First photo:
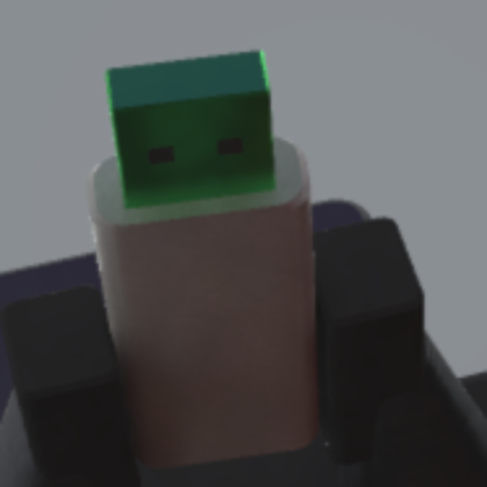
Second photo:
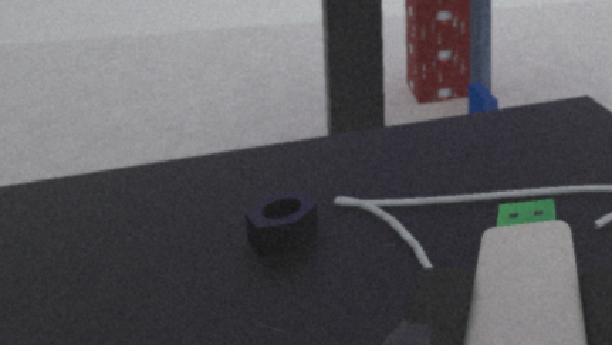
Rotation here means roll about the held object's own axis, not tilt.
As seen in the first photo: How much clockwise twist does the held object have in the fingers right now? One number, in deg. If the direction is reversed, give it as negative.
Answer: +7
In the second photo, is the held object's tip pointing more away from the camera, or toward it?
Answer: Away
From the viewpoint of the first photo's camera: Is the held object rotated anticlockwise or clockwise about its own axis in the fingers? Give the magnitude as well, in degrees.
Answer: Clockwise, 7°
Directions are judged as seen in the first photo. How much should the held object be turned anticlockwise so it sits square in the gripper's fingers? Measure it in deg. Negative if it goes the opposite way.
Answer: +7
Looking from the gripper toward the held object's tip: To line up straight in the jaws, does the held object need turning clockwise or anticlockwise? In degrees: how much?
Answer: Clockwise, 7°
